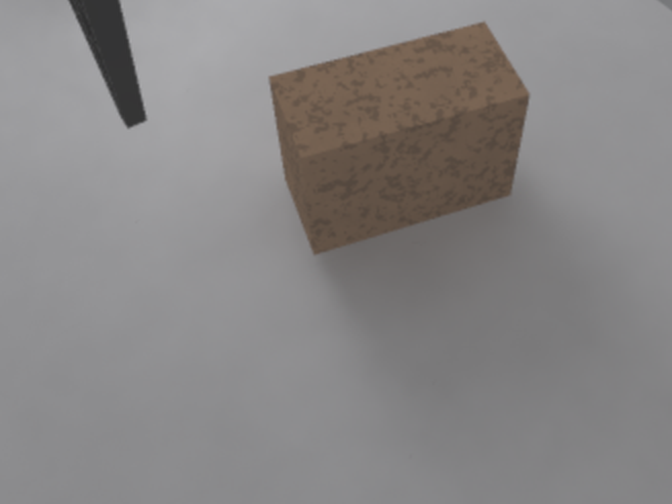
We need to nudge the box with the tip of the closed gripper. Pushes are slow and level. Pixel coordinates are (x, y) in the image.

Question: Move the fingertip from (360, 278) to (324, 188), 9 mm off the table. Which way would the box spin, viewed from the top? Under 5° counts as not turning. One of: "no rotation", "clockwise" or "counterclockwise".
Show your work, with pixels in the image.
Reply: In the image, it goes mostly up.
The center of mass is at (398, 140). Projected to the push's height, it's at (397, 176).
The push's line passes left of the center of mass.
Pushing up, left of the center of mass, turns it clockwise.
Answer: clockwise
